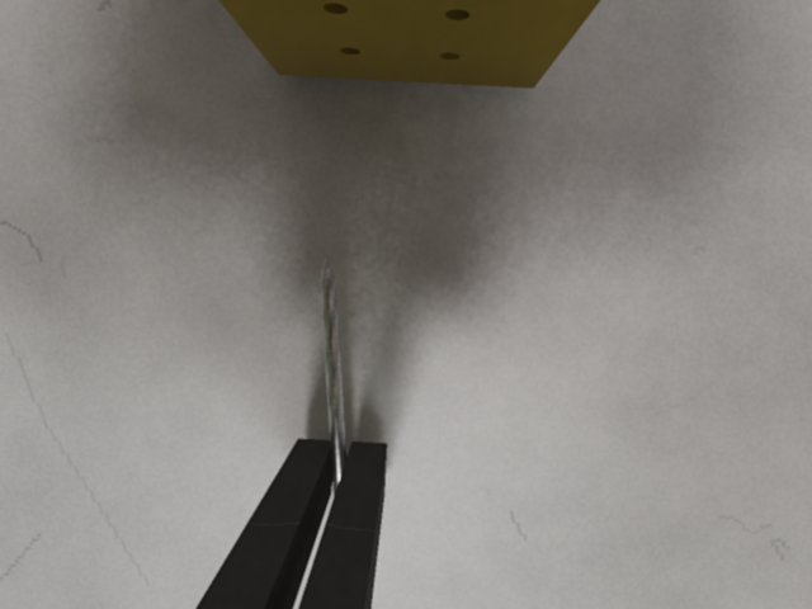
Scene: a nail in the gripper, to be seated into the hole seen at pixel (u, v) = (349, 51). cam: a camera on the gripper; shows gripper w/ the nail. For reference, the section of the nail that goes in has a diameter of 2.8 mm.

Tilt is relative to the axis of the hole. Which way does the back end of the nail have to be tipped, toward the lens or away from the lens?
Toward the lens

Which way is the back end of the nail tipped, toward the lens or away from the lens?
Away from the lens

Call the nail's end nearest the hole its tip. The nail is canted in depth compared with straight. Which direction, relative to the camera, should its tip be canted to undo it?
Away from the camera

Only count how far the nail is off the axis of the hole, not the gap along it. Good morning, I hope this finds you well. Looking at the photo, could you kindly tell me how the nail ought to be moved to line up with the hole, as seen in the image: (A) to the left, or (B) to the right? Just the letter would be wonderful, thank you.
B

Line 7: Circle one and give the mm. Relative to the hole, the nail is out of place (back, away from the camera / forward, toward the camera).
Back, away from the camera, 6.5 mm

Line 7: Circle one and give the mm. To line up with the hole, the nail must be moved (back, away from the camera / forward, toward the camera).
Forward, toward the camera, 6.5 mm

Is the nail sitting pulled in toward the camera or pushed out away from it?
Pushed out away from the camera, 6.5 mm.

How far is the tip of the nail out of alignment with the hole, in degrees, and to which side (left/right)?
5 degrees, left

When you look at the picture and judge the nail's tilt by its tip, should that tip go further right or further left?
The tip should go further right.

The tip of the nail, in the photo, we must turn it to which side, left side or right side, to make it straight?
right
